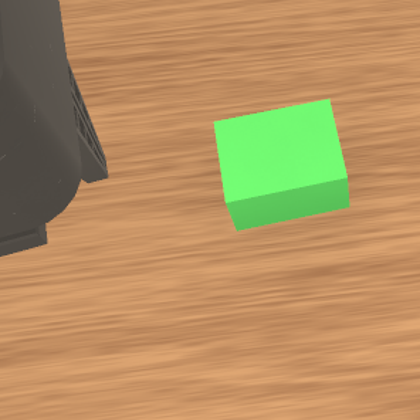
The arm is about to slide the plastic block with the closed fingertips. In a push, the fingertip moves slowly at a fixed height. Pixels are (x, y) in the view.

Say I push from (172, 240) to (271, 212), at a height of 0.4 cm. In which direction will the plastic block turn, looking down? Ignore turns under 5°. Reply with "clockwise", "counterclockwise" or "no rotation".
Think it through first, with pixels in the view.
In the view, it goes mostly right.
The center of mass is at (282, 165). Projected to the push's height, it's at (285, 175).
The push's line passes below the center of mass.
Pushing right, below the center of mass, turns it counterclockwise.
Answer: counterclockwise
